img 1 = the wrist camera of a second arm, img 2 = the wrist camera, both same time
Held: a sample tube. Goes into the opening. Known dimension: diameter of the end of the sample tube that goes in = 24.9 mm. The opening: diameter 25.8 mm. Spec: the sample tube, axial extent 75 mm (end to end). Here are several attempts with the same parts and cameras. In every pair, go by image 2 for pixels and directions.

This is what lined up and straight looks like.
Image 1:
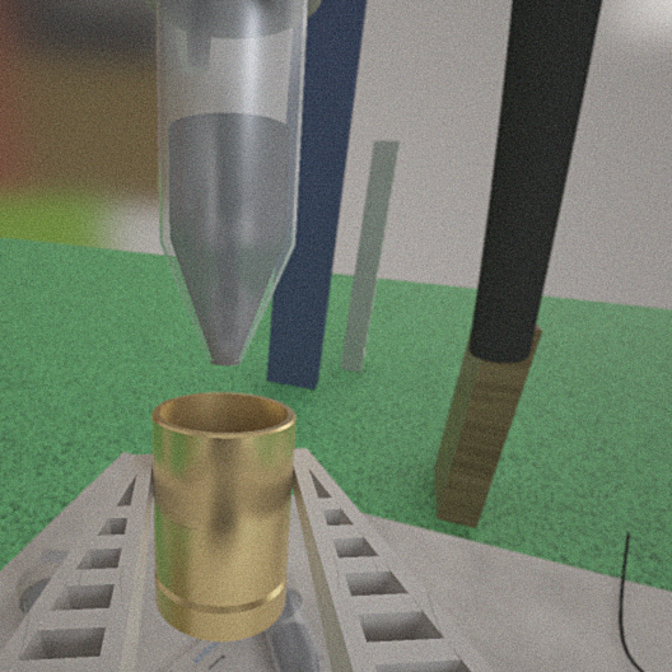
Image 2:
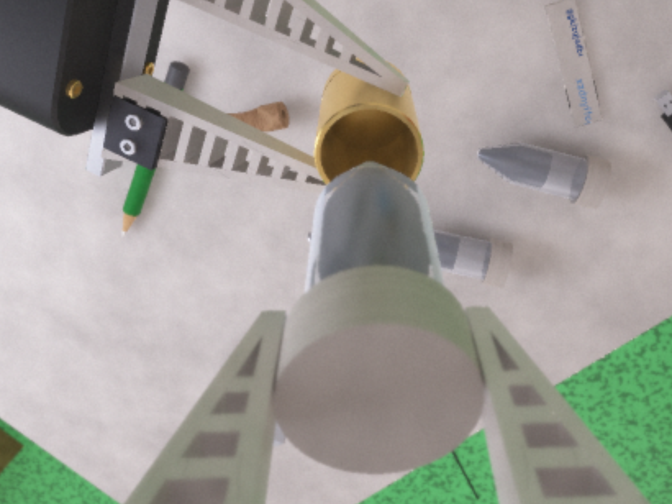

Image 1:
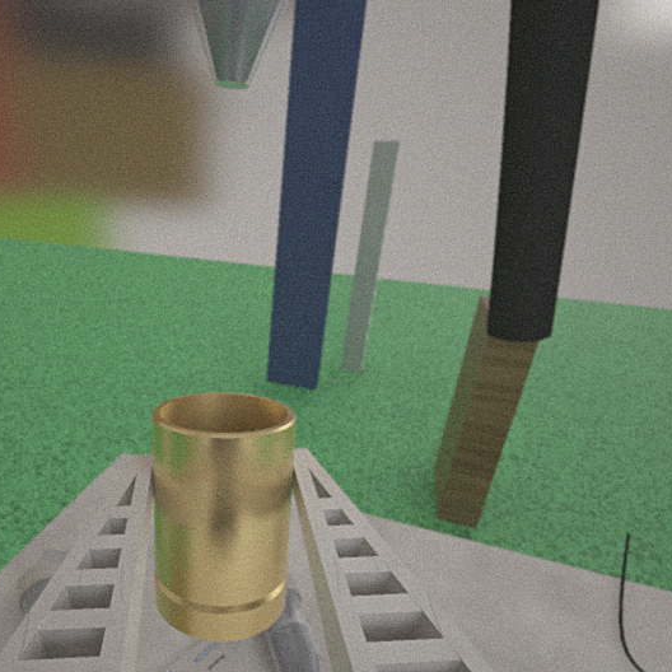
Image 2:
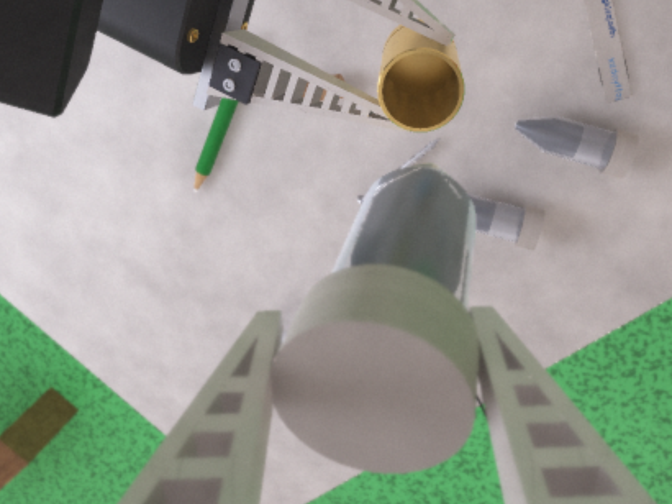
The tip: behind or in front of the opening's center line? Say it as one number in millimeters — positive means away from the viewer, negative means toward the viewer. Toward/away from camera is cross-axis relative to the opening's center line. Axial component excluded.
1.1

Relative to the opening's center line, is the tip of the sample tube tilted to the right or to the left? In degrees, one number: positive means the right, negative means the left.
8
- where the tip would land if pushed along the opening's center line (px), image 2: (425, 94)
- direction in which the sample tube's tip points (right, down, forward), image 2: [0.17, -0.49, 0.85]
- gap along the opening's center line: 59.1 mm
